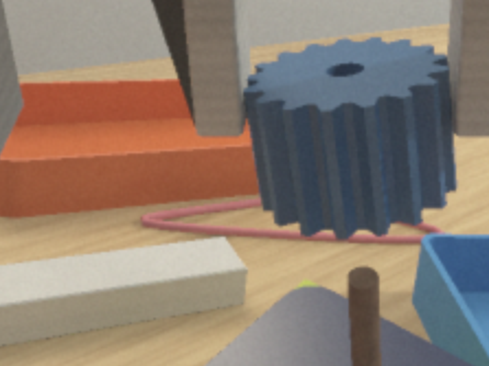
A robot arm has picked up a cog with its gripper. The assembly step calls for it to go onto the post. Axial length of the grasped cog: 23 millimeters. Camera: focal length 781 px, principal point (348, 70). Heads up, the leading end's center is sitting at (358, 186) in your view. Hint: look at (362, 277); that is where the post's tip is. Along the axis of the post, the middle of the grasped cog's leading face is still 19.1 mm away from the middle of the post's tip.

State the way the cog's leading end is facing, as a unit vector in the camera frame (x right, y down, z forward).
[0.11, 0.94, 0.34]
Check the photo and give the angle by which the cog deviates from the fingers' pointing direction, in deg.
9
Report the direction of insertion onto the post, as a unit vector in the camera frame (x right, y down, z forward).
[0.04, 0.88, 0.47]
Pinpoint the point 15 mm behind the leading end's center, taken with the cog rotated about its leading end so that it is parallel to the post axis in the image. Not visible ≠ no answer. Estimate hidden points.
(355, 115)
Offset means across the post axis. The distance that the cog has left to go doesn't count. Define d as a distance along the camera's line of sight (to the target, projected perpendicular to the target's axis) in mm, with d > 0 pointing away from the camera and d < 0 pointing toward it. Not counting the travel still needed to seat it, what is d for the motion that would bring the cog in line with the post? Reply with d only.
-3.0
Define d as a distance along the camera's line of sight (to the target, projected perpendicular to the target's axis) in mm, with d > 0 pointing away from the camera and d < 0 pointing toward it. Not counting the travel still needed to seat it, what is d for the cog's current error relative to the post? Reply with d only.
3.0
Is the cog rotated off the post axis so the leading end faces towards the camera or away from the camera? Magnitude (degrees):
8° towards
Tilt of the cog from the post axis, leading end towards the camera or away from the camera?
Towards
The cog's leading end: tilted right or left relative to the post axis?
Right
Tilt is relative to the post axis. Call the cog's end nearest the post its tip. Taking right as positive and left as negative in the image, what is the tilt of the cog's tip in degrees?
4°
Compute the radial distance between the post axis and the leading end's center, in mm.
3.1
